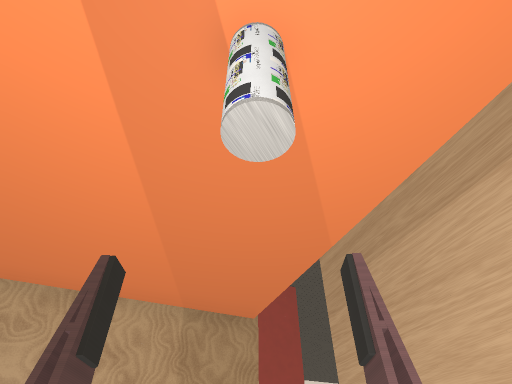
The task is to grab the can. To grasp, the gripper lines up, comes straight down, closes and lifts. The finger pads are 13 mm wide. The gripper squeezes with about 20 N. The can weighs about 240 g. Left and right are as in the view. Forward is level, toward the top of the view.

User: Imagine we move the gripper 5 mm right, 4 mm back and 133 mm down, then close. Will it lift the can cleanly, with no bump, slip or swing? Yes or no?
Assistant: No

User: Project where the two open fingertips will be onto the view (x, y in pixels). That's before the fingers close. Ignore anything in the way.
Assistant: (183, 94) and (312, 93)

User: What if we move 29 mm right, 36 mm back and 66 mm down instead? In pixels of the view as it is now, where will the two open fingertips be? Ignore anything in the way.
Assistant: (215, 199) and (357, 198)

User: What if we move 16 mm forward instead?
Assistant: (107, 240) and (351, 238)

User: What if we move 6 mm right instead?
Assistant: (137, 263) and (358, 261)
